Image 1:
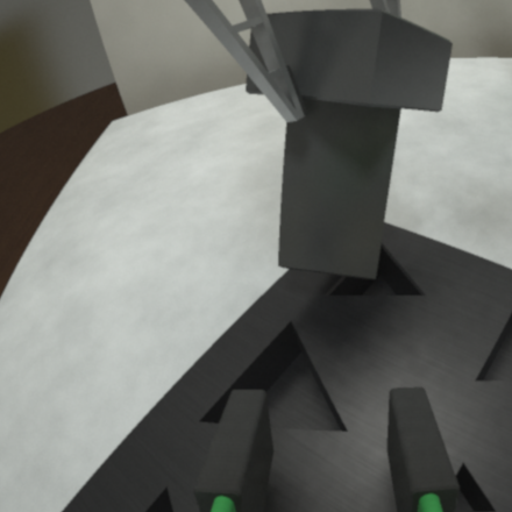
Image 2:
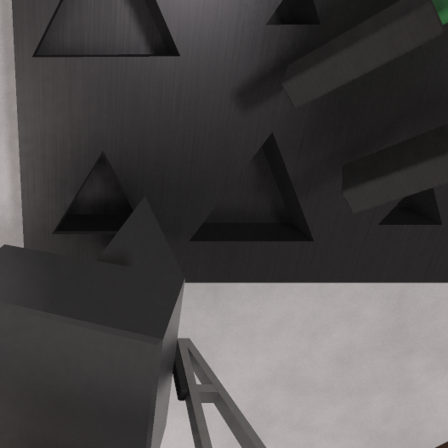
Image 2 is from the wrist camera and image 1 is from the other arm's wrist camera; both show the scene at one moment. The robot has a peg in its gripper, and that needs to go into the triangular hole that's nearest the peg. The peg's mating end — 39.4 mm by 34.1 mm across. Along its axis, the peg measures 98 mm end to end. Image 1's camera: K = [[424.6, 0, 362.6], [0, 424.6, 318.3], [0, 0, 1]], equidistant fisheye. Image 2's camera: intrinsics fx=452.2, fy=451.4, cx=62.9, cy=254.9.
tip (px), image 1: (329, 263)
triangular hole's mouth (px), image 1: (376, 274)
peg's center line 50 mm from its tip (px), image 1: (342, 145)
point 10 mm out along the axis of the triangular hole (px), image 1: (374, 258)
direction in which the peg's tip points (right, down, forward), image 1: [-0.12, 0.85, 0.52]
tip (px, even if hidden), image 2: (141, 245)
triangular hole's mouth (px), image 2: (101, 207)
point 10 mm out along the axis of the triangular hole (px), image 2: (102, 215)
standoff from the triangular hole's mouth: 15.5 mm
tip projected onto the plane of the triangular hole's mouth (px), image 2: (137, 231)
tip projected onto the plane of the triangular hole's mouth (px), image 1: (334, 288)
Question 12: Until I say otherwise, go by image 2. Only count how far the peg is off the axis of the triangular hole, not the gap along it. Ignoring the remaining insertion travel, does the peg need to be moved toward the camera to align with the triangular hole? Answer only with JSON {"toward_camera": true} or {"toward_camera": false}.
{"toward_camera": true}
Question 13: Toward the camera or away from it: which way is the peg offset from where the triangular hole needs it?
Away
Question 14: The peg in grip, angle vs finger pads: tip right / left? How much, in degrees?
right, 22°
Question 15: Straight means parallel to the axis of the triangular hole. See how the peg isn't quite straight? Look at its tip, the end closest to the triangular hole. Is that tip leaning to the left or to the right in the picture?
Right
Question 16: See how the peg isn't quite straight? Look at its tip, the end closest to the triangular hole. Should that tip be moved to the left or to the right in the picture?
Left
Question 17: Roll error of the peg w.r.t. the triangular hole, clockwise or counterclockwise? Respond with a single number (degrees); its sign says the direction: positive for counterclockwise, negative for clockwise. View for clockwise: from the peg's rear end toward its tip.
0
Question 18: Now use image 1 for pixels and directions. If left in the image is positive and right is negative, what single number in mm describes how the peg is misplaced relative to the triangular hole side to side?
+19.6 mm
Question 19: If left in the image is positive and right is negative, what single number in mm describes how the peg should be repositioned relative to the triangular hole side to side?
-19.6 mm
